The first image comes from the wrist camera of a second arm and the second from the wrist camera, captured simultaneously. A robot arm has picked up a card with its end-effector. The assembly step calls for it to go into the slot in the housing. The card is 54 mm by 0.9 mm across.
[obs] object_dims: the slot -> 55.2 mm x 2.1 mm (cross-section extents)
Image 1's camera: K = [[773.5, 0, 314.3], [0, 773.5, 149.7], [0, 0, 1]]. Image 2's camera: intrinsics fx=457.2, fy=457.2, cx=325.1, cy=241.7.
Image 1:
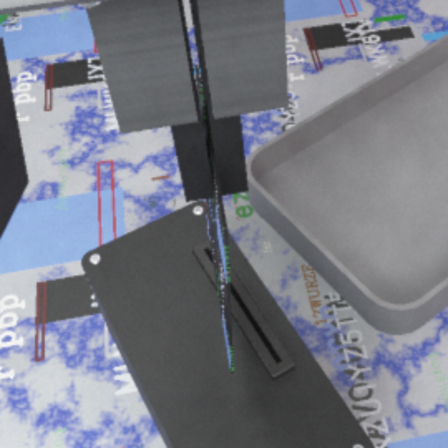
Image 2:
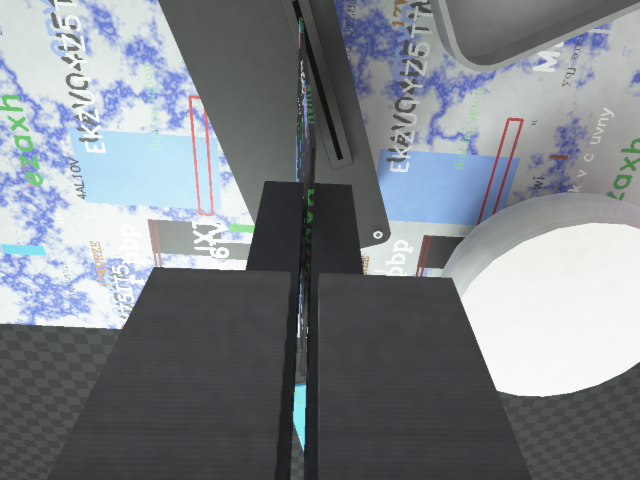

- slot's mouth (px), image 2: [319, 87]
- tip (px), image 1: [220, 298]
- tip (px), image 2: [298, 106]
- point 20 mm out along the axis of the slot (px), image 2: [319, 103]

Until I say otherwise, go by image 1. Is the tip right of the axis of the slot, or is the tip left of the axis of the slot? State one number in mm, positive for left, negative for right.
+6.7

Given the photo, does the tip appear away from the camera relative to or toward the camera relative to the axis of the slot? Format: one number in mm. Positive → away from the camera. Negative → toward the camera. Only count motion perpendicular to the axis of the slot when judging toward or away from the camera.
-3.8

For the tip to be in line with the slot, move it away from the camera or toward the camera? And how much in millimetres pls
away, 3.8 mm

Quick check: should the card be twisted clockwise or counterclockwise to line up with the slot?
counterclockwise

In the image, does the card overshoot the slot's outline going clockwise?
Yes.
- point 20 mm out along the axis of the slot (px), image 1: [235, 270]

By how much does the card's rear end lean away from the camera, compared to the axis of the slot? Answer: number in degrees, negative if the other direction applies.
-5
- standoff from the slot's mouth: 10.8 mm
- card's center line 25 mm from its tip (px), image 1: [217, 261]
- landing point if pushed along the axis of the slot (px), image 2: [300, 97]
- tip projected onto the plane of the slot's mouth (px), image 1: [223, 315]
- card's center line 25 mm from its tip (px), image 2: [300, 138]
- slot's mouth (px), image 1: [240, 302]
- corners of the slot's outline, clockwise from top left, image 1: [203, 250], [208, 247], [281, 360], [276, 363]

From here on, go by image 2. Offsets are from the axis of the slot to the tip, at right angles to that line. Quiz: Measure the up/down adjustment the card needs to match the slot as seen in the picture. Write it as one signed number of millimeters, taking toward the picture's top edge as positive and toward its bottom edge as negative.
+3.4 mm

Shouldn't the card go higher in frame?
Yes

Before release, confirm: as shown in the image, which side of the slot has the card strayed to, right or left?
Left

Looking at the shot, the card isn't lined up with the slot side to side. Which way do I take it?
Right
